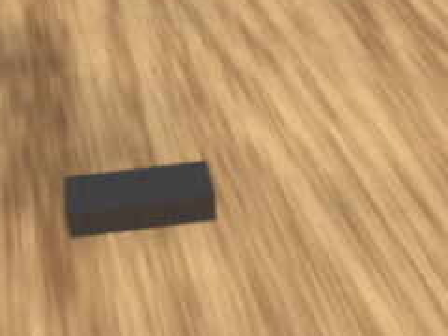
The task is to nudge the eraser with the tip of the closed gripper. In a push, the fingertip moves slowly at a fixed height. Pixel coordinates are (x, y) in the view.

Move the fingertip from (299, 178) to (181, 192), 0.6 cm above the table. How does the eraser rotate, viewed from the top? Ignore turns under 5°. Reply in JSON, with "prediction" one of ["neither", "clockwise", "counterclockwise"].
{"prediction": "neither"}
